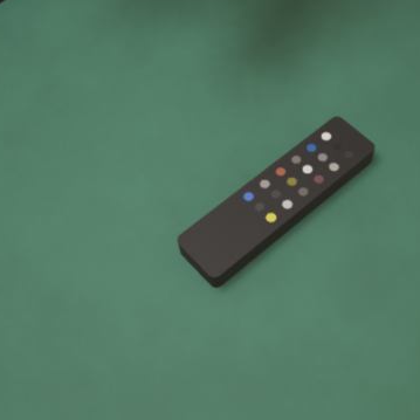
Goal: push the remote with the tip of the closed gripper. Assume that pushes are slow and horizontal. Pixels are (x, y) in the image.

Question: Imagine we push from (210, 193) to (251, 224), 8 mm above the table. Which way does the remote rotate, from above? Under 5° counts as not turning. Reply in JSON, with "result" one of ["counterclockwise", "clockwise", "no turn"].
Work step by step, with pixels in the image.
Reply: In the image, it goes mostly right.
The center of mass is at (279, 197).
The push's line passes below the center of mass.
Pushing right, below the center of mass, turns it counterclockwise.
Answer: {"result": "counterclockwise"}
